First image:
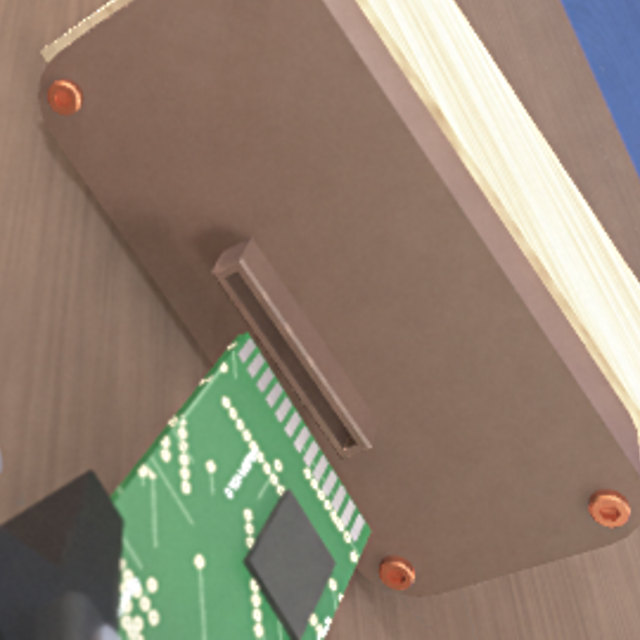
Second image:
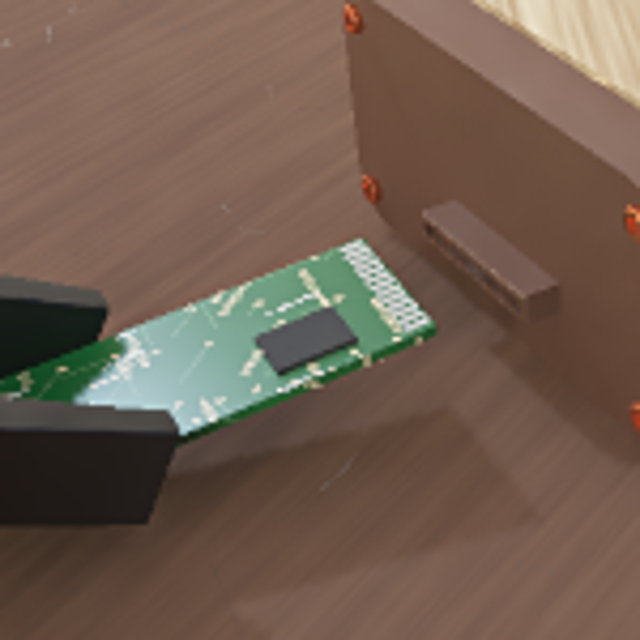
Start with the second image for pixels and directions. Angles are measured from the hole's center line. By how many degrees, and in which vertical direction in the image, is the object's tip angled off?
3.1° up
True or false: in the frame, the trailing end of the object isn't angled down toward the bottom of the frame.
False
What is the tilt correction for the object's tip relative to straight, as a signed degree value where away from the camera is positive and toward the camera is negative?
+8.5°
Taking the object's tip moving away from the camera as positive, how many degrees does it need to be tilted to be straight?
8.5°
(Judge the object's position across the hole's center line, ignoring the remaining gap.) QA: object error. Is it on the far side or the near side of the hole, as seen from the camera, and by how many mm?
Near side, 4.1 mm
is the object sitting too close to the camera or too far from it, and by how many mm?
too close to the camera, 4.1 mm
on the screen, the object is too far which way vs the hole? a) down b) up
b
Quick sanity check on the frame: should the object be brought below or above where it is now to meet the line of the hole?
Below
